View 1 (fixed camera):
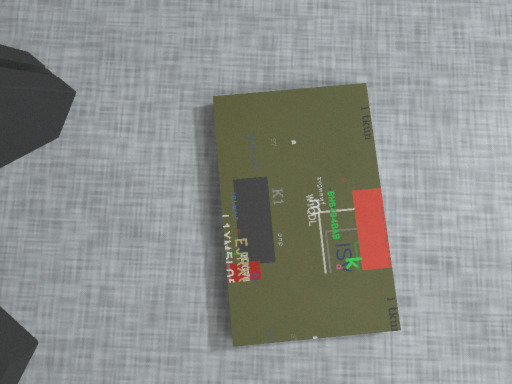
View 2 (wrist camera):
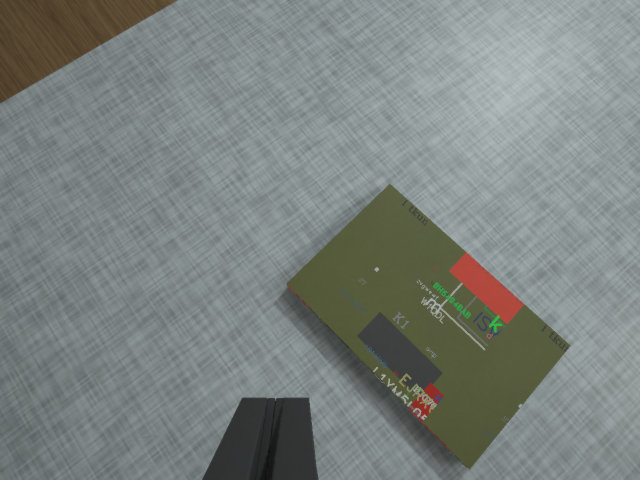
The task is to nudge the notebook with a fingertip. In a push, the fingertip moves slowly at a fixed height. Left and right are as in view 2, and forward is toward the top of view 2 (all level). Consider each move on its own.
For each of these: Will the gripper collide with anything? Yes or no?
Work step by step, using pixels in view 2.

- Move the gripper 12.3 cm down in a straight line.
Path of the gripper's tip: (276, 419) to (295, 390)
Height above the table: 13.9 cm to 1.6 cm
Nothing is in the way.
Answer: No

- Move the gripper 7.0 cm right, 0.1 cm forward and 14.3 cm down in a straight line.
Path of the gripper's tip: (276, 419) to (414, 385)
Height above the table: 13.9 cm to -0.4 cm
After 13.7 cm, a finger hits the notebook at (407, 398).
Answer: Yes

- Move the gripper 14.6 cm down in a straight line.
Path of the gripper's tip: (276, 419) to (297, 387)
Height above the table: 13.9 cm to -0.7 cm
After 13.6 cm, a finger hits the table at (299, 398).
Answer: Yes

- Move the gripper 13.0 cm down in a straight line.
Path of the gripper's tip: (276, 419) to (296, 389)
Height above the table: 13.9 cm to 0.9 cm
Nothing is in the way.
Answer: No

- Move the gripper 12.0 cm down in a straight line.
Path of the gripper's tip: (276, 419) to (295, 390)
Height above the table: 13.9 cm to 1.9 cm
Nothing is in the way.
Answer: No
